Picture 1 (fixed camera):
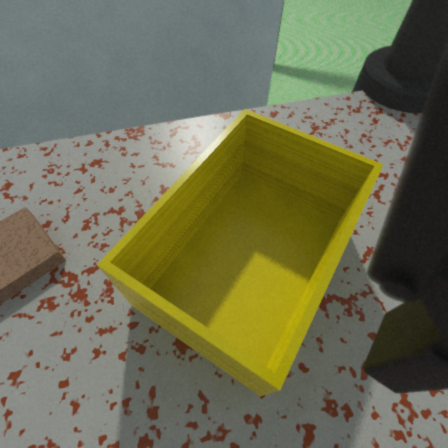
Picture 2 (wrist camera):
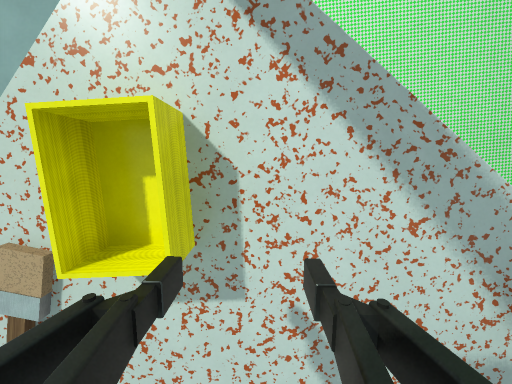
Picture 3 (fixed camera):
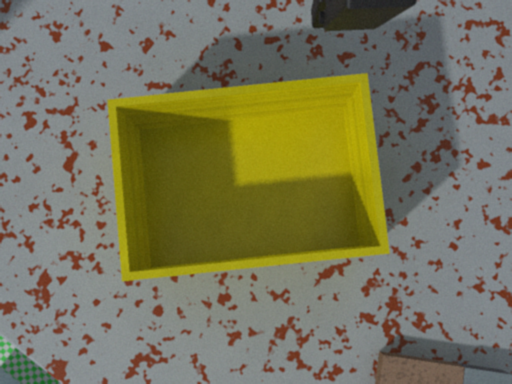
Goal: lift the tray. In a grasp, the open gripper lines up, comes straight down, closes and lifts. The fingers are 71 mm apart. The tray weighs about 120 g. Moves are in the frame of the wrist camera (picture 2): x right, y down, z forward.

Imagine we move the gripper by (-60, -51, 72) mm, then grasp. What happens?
It's held firmly, and lifts cleanly.

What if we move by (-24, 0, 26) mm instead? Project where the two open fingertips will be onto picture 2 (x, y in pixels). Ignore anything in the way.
(161, 258) and (261, 260)

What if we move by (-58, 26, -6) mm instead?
(77, 320) and (202, 322)

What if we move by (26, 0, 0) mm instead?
(227, 271) and (348, 273)

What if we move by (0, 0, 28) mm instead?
(195, 257) and (295, 259)
